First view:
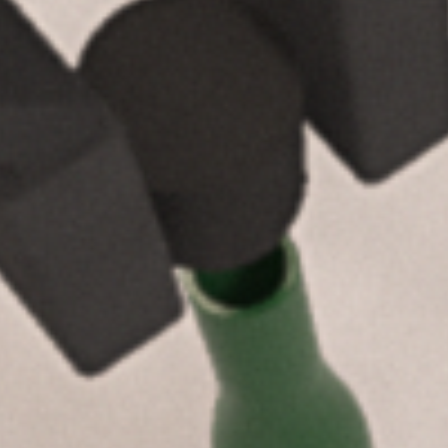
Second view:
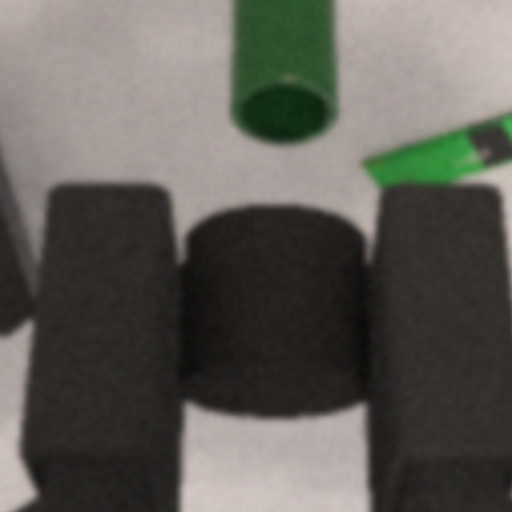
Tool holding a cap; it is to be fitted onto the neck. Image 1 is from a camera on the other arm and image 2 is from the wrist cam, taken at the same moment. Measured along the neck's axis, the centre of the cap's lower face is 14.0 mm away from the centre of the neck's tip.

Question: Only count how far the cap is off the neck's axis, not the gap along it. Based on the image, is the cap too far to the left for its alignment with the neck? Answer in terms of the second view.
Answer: Yes
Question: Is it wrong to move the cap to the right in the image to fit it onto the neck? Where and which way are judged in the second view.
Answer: No
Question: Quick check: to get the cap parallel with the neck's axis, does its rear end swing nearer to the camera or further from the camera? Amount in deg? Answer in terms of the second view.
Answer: Nearer, 9°
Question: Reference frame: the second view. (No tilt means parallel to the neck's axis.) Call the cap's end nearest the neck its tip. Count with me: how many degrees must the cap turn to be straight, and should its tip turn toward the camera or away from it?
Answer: 9 degrees, away from the camera.
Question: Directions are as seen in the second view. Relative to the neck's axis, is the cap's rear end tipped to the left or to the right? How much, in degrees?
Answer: 0°
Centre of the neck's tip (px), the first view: [240, 266]
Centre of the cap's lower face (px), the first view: [204, 177]
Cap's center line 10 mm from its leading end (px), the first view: [192, 113]
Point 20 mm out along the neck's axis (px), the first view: [200, 125]
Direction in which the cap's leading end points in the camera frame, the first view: [-0.07, 0.25, 0.96]
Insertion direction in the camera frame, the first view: [0.02, 0.37, 0.93]
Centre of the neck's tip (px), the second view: [284, 113]
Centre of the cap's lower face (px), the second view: [275, 242]
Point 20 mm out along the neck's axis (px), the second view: [285, 303]
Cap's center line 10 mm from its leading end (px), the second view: [274, 352]
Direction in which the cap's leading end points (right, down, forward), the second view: [0.01, -0.94, 0.35]
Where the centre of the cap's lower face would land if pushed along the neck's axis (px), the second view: [275, 113]
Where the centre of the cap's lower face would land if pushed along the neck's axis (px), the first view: [232, 271]
